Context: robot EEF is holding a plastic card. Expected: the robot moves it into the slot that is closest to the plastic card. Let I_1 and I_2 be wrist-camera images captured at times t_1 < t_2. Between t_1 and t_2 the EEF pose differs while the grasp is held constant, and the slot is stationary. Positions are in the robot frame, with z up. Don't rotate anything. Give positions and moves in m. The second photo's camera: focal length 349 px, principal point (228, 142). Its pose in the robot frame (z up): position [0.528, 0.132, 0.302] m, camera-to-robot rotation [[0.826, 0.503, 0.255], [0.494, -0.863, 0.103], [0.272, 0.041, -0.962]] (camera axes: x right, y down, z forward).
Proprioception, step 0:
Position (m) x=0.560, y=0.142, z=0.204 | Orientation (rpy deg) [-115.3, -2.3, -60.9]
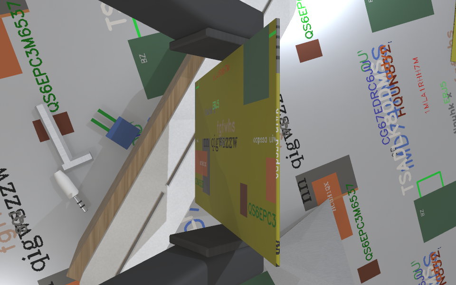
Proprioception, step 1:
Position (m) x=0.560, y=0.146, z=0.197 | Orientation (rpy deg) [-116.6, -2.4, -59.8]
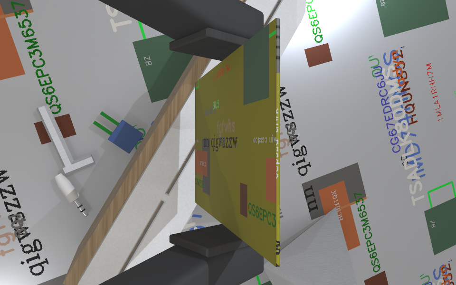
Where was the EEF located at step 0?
x=0.560, y=0.142, z=0.204

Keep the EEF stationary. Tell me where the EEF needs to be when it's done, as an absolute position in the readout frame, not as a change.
x=0.560, y=0.146, z=0.197
